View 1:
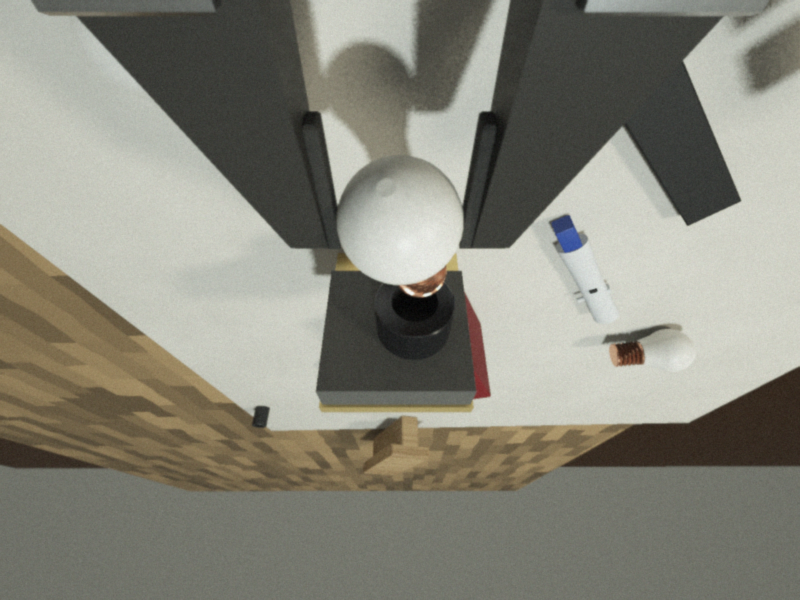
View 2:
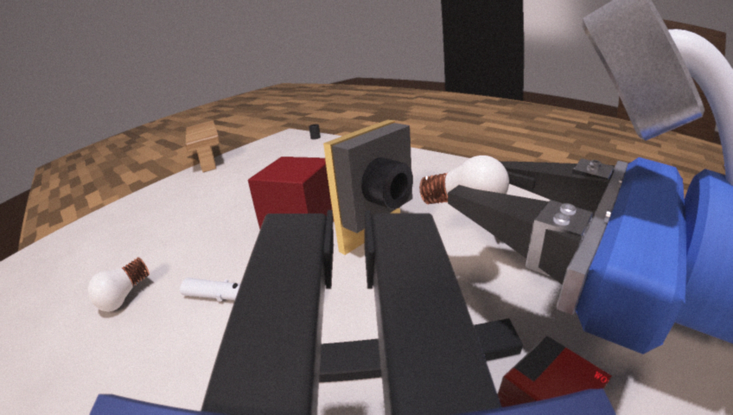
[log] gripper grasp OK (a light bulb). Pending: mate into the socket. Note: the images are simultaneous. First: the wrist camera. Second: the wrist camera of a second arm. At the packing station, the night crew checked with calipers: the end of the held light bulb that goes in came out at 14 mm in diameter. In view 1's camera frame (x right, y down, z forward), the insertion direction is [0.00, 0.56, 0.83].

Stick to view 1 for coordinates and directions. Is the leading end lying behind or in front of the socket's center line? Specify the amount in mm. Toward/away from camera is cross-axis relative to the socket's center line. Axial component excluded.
2.6 mm in front

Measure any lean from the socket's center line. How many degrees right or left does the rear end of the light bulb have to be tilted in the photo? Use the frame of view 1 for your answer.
9° right.

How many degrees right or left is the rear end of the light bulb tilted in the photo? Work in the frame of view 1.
9° left.

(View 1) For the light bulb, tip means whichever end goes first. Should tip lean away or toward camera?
toward

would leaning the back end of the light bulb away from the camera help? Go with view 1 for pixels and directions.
yes
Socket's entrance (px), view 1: (414, 301)
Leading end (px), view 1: (420, 272)
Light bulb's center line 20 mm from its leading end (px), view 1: (408, 241)
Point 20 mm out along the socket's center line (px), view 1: (417, 259)
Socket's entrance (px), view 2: (399, 186)
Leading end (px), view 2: (426, 190)
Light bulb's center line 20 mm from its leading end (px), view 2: (463, 185)
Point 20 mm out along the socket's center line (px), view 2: (431, 196)
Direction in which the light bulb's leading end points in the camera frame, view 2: [-0.78, 0.10, 0.62]
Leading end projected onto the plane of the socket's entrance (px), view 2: (397, 182)
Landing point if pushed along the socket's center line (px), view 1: (418, 309)

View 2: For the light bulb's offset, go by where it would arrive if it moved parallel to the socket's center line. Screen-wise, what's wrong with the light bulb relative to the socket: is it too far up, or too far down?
It's too far up on the screen.
